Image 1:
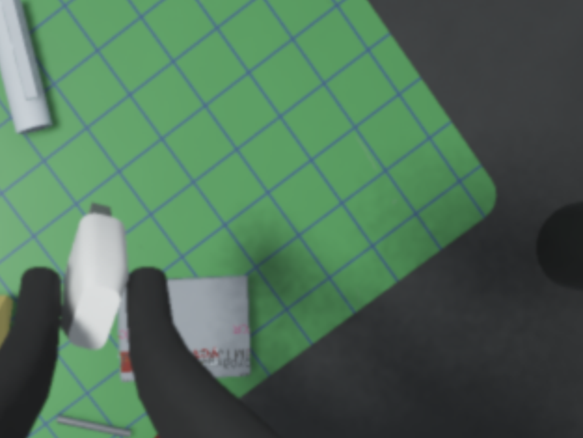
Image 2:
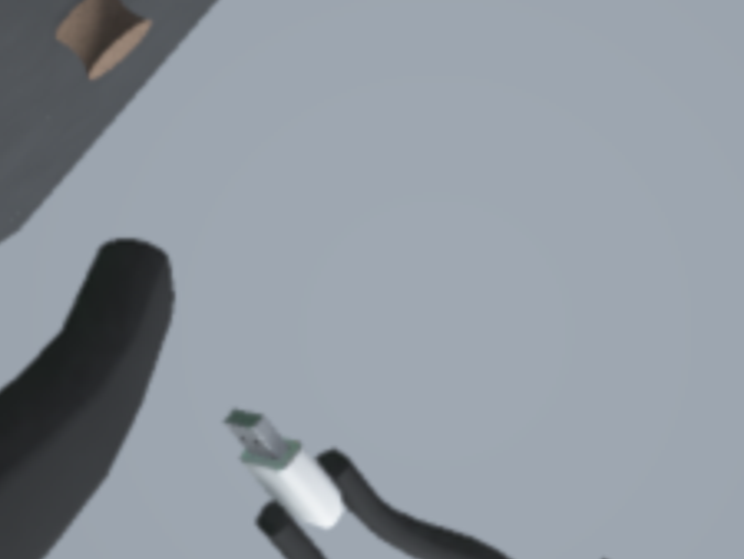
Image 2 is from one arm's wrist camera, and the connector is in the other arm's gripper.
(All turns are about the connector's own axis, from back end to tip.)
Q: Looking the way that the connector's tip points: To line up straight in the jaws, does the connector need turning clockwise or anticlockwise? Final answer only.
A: Anticlockwise
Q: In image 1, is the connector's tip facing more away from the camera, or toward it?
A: Away
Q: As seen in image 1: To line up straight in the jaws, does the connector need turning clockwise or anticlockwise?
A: Anticlockwise
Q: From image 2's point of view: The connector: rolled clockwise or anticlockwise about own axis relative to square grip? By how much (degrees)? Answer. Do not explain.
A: 16° anticlockwise
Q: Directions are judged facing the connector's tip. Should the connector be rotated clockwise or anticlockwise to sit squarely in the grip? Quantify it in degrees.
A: 16° clockwise
